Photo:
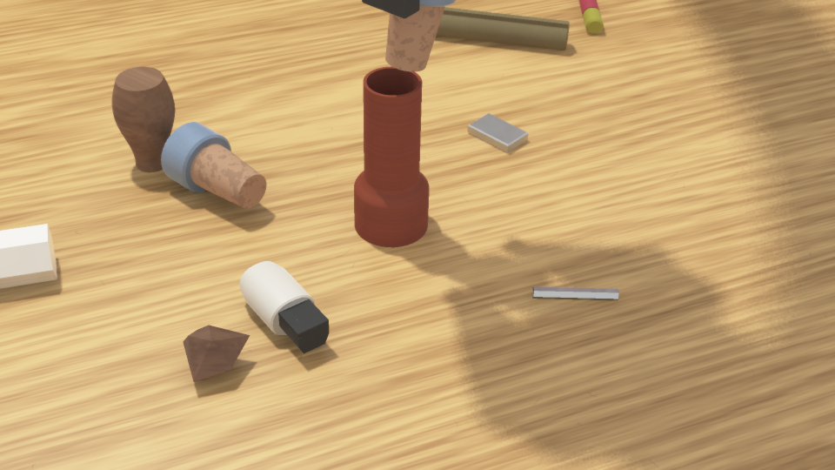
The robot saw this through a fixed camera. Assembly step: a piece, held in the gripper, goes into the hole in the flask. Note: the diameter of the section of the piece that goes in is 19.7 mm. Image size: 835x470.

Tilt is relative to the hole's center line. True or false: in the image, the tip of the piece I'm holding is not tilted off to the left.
False
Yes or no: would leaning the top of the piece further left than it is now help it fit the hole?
yes
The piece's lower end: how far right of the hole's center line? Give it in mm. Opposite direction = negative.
+5
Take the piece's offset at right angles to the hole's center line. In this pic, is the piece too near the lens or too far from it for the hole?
Too near
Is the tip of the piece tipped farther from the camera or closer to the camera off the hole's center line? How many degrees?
Closer, 6 degrees
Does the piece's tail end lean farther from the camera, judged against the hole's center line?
Yes
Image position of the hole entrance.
(392, 81)
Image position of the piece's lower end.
(405, 62)
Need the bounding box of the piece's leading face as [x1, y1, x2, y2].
[385, 53, 425, 71]
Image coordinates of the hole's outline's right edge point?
(418, 81)
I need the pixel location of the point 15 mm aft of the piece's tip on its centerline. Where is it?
(413, 25)
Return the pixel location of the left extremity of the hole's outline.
(366, 81)
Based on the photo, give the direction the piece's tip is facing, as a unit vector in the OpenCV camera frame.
[-0.19, 0.82, 0.54]
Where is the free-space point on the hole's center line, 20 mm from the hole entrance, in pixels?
(393, 35)
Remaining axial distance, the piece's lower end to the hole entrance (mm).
11 mm
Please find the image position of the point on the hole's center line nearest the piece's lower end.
(392, 57)
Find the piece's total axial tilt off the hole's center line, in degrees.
11 degrees
